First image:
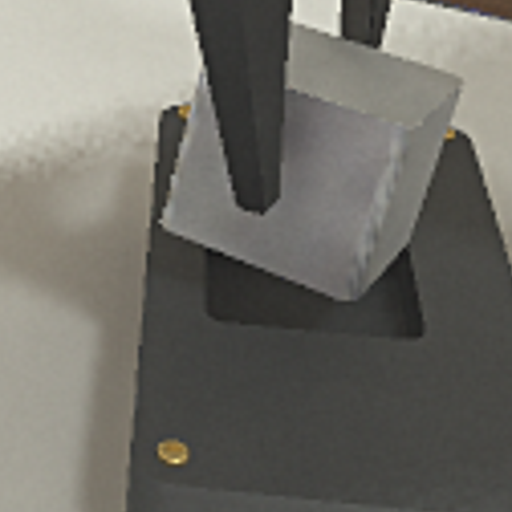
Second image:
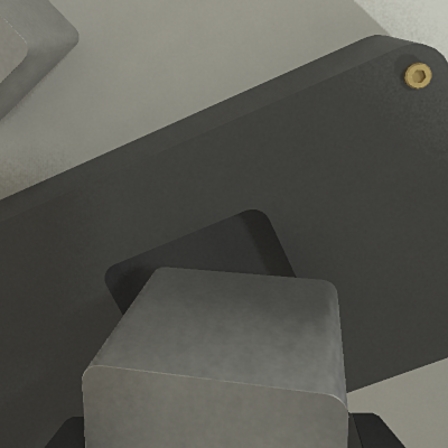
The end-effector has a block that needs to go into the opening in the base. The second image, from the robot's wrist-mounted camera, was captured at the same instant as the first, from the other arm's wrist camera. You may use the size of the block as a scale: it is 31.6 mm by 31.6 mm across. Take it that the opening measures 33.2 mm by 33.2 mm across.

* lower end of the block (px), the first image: [288, 232]
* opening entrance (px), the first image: [309, 271]
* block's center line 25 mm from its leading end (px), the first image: [333, 82]
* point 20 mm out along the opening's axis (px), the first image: [328, 162]
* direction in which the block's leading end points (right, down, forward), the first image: [-0.17, 0.87, 0.46]
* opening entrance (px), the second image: [216, 312]
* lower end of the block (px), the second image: [241, 359]
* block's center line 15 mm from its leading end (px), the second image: [226, 423]
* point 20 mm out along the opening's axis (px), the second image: [211, 393]
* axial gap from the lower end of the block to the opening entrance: 9 mm
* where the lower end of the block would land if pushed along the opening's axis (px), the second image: [240, 327]
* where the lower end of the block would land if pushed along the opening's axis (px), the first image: [280, 278]
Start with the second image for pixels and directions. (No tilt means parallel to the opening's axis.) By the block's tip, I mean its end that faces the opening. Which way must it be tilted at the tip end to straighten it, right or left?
left
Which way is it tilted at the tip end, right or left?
right
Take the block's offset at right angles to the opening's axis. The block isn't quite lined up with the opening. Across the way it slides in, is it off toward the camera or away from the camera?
away
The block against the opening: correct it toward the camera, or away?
toward the camera
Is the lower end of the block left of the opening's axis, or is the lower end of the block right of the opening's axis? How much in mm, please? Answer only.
right, 5 mm
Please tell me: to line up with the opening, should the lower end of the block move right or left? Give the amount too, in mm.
left, 5 mm
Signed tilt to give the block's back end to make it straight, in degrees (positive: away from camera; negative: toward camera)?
+4.5°
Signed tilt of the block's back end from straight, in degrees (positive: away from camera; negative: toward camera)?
-4.5°
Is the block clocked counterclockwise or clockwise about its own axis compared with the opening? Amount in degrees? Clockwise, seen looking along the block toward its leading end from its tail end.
clockwise, 23.7°
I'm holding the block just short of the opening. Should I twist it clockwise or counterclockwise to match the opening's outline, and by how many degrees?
Counterclockwise, 23.7 degrees.
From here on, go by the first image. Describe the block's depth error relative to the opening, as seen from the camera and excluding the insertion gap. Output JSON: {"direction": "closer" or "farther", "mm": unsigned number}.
{"direction": "closer", "mm": 4}
